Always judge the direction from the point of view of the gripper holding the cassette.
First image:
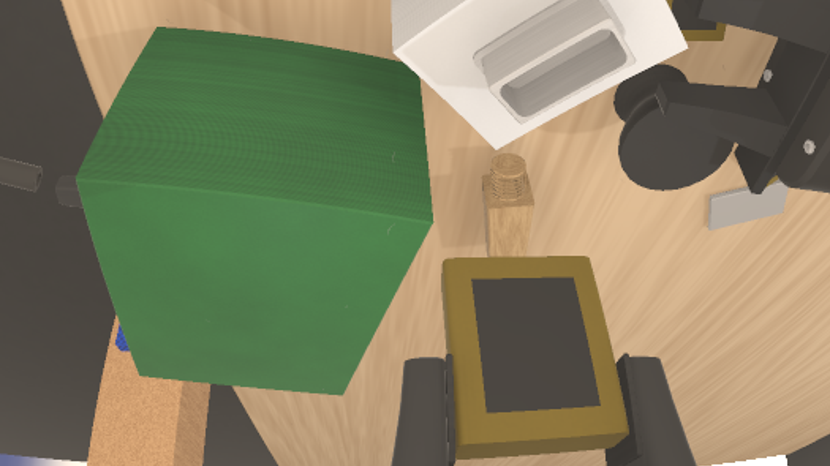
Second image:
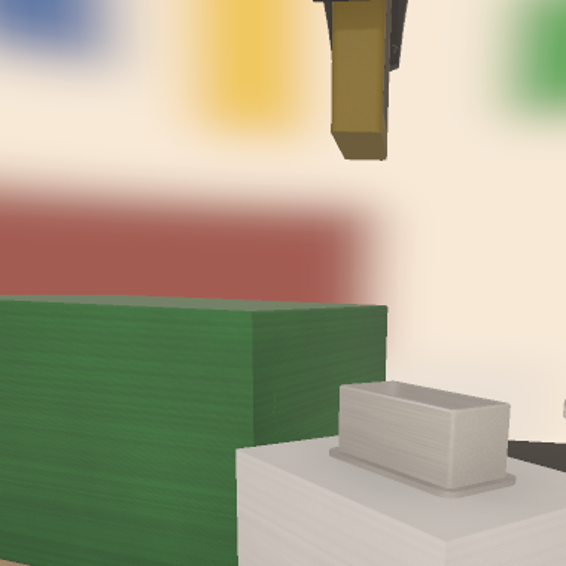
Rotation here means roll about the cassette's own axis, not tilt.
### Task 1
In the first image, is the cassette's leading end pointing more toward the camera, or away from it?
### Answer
away
